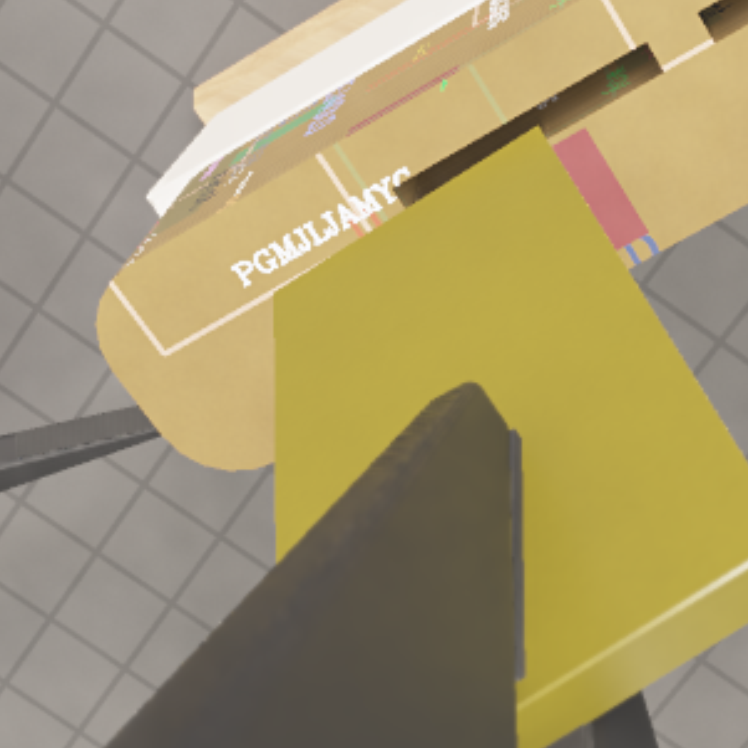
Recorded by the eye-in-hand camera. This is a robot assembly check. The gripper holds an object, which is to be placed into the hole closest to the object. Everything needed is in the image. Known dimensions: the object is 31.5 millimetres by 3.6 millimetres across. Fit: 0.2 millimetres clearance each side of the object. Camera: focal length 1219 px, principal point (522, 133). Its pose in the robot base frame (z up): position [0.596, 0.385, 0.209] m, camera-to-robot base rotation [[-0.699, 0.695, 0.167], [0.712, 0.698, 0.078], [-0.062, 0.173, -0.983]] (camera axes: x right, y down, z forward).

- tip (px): (414, 221)
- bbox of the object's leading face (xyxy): [273, 124, 555, 316]
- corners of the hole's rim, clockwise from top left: (391, 188), (646, 41), (664, 72), (410, 217)
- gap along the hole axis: 10 mm
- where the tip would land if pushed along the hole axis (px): (421, 189)
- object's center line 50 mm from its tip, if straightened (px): (352, 509)
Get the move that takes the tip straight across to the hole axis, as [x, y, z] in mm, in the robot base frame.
[-12.7, 3.5, 0.0]
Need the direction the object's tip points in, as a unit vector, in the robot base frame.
[0.06, -0.30, -0.95]
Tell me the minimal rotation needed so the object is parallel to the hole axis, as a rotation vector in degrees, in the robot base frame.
[10, 5, -1]
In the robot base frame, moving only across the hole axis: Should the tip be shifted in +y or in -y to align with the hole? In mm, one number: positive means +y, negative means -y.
4
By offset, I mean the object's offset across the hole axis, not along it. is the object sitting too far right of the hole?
no
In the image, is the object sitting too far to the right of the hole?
No
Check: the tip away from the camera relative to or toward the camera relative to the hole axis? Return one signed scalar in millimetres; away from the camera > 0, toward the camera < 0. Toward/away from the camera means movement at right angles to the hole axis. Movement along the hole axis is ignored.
8
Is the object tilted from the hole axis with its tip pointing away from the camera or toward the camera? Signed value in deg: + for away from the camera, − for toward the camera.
-2
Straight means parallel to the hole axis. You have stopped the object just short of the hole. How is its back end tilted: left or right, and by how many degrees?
Right, 11°
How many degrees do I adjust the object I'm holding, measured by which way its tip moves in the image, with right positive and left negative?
11°
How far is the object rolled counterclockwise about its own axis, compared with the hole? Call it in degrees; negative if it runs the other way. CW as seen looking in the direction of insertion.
0
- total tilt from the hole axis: 11°
